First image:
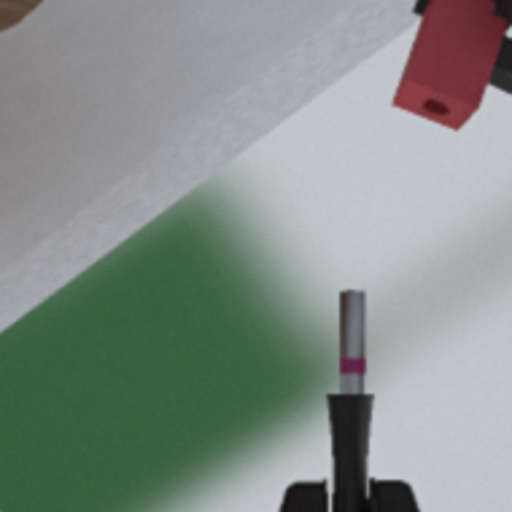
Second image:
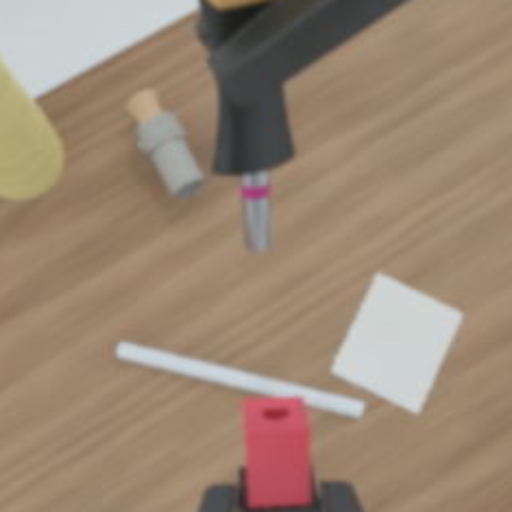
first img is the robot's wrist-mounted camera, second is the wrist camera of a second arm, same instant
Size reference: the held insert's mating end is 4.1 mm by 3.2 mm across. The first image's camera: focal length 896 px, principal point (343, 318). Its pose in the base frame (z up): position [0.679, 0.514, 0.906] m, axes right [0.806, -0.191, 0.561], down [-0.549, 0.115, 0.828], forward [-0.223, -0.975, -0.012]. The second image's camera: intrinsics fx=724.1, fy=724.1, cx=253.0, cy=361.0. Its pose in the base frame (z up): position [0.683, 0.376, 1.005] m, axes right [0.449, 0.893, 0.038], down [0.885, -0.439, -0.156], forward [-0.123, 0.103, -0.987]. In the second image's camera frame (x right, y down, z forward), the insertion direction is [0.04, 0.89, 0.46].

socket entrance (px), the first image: (433, 106)
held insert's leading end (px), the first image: (351, 291)
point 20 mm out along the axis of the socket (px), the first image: (387, 240)
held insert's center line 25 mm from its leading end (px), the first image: (350, 477)
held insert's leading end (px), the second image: (257, 244)
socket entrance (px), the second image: (275, 413)
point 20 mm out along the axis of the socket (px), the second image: (271, 299)
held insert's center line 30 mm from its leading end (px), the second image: (249, 39)
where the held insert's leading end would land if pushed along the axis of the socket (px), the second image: (264, 406)
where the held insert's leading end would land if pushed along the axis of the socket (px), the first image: (416, 104)
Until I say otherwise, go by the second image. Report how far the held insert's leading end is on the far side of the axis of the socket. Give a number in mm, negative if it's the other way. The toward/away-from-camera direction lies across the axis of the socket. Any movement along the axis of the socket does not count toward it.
2
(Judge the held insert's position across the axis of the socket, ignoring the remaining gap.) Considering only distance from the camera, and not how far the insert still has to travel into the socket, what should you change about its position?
Move it closer to the camera
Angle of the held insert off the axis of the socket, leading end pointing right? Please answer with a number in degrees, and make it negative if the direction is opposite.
0
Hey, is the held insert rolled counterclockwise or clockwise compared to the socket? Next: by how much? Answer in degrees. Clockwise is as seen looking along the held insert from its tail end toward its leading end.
counterclockwise, 20 degrees
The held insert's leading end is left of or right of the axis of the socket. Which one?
left
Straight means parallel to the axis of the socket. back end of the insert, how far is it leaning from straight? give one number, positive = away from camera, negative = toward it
-19°
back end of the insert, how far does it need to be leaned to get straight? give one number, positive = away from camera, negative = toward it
+19°
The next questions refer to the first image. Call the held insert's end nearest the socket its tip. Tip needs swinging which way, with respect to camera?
Away from the camera.
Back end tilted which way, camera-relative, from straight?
Away from the camera.
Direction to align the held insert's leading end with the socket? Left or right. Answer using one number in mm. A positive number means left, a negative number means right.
-2
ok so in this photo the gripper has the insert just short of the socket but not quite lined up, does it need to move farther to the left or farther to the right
farther to the right
